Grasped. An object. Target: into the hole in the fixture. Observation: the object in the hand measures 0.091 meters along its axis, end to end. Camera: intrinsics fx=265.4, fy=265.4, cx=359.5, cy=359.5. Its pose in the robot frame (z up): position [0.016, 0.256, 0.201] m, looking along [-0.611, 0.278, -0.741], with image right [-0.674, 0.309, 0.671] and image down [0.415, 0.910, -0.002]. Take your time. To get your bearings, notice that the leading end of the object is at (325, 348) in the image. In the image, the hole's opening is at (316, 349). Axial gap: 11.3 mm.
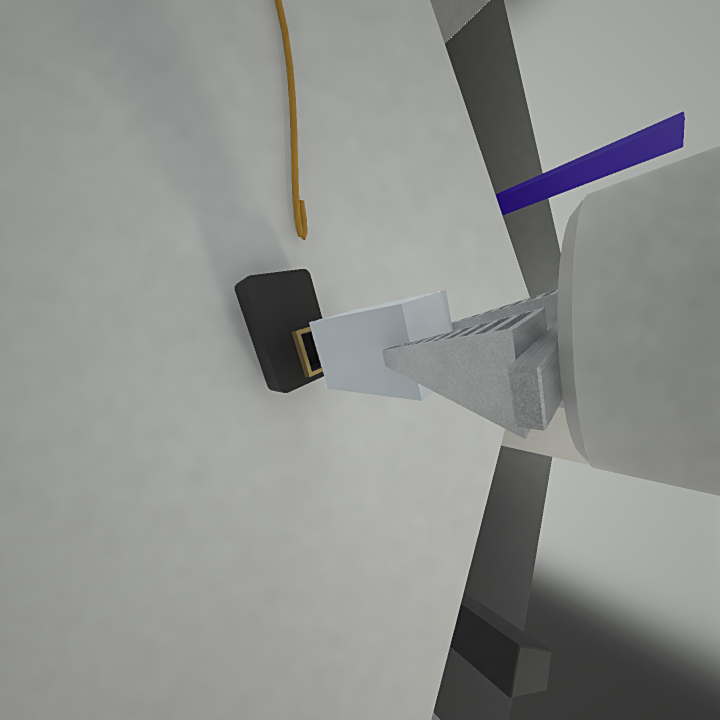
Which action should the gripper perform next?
It's lined up and straight, so slide it straight in.

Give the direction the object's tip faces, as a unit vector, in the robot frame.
[0.01, 0.00, -1.00]

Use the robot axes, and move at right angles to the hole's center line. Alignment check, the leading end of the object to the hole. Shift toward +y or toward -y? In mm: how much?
0.0 mm

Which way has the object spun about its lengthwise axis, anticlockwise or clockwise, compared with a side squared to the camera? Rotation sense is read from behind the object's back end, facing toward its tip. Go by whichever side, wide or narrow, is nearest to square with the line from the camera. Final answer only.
anticlockwise

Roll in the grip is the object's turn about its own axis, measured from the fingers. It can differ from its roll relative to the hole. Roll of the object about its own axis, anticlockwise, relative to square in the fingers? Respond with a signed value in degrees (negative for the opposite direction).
1.0

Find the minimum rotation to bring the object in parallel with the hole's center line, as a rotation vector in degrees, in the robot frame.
[0, 0, 0]

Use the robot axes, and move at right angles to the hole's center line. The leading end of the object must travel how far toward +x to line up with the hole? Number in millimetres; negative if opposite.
0.5

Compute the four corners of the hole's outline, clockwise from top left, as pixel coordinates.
(302, 335), (320, 329), (329, 362), (312, 370)

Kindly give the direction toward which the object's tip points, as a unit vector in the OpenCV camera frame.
[-0.68, 0.00, 0.74]

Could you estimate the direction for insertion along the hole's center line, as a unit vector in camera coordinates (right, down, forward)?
[-0.67, 0.00, 0.74]

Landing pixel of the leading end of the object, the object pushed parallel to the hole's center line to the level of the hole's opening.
(317, 349)

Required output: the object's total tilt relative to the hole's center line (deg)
0.3°
